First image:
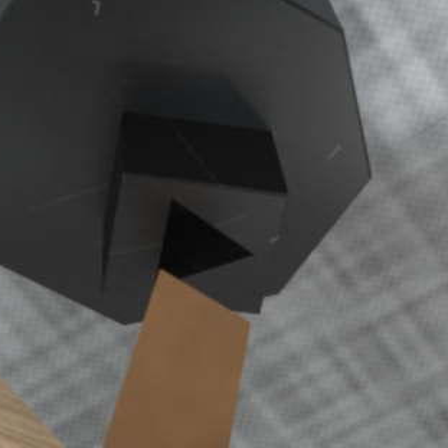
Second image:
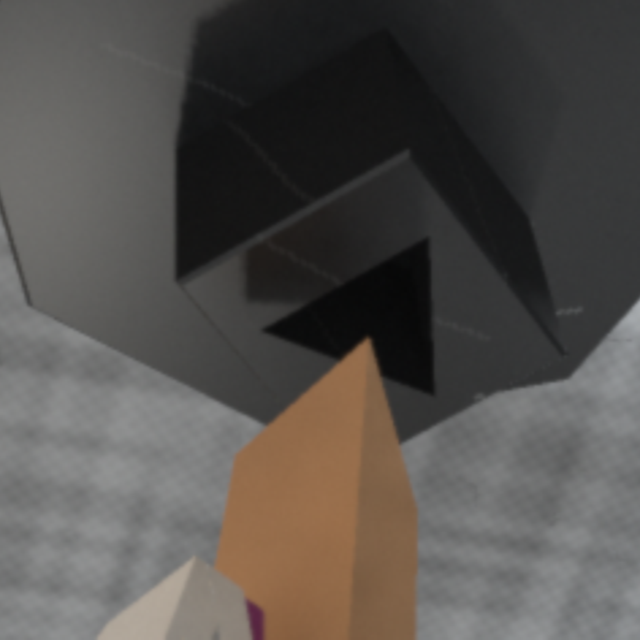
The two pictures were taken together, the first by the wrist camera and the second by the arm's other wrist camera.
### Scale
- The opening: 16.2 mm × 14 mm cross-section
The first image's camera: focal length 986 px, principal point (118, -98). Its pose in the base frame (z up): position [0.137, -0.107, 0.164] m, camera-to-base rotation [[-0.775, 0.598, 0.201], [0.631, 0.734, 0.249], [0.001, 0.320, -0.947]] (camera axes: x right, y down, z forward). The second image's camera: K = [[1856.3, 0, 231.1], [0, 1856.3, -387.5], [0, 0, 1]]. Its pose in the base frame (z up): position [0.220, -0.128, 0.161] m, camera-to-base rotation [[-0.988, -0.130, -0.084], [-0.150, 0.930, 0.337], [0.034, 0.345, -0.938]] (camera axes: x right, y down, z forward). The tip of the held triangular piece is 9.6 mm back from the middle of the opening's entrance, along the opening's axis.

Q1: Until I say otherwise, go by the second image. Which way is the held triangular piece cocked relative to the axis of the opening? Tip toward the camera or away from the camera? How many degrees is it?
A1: away, 13 degrees
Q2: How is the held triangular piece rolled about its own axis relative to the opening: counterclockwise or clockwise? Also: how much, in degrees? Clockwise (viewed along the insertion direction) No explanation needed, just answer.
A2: counterclockwise, 12 degrees
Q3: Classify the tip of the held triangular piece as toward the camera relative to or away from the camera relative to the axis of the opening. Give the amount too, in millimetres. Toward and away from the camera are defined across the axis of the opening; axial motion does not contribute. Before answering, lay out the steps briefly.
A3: The second image: tip at (340, 434), opening at (374, 321)
The first image: tip at (191, 315), opening at (193, 247)
Let g be the gap along the axis, d the offset away from the second image's camera, and s the offset to the right in the second image
s ≈ -3.8 mm
In the second image it looks 7.6 mm out along the axis: 0.66 g + 0.75 d + 0.01 s = 7.6
In the first image it looks -1.3 mm across the axis (right is positive): 0.75 d + 0.66 s = -1.3
Solving: g = 9.7 mm, d = 1.6 mm
Final answer: away, 1.6 mm
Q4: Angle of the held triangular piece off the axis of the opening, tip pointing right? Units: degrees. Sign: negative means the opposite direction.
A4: 7
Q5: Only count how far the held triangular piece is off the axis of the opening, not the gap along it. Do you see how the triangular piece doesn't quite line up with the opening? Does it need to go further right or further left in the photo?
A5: It needs to go further right.
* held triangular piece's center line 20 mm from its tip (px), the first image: (163, 425)
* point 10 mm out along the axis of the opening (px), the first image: (198, 293)
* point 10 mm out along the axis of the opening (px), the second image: (388, 415)
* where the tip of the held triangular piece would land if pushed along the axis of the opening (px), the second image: (329, 344)
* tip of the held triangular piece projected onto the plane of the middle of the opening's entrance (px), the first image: (187, 269)
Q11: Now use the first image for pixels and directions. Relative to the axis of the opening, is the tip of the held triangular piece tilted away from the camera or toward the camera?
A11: away
